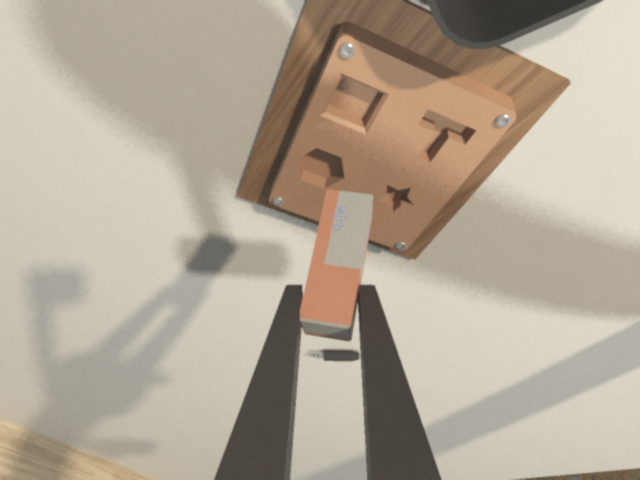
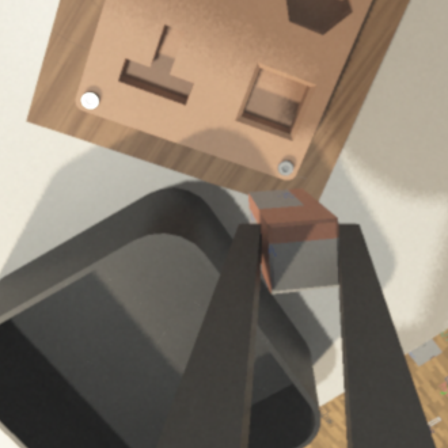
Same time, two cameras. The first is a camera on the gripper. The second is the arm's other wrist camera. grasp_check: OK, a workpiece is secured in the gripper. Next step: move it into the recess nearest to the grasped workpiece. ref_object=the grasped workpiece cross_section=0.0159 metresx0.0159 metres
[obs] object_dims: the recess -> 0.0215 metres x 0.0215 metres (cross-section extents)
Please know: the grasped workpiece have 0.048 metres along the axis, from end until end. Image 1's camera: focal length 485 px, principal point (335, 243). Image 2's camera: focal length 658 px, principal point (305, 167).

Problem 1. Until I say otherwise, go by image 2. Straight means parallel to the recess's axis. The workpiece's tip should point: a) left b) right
b
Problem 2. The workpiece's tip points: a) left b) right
a
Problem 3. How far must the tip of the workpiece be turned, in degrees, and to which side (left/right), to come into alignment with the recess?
7 degrees, right
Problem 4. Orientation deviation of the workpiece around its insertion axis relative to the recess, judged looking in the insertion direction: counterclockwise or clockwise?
counterclockwise
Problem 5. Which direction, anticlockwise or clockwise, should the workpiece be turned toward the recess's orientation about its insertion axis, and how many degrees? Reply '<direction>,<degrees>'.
clockwise,23
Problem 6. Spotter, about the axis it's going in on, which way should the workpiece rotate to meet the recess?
Clockwise
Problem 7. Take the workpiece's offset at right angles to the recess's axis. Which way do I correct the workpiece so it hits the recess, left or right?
right
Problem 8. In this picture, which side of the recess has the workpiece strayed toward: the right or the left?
It has strayed toward the left.
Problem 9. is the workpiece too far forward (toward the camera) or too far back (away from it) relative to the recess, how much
too far back, 10.2 mm
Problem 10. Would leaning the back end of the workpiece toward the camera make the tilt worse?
Yes
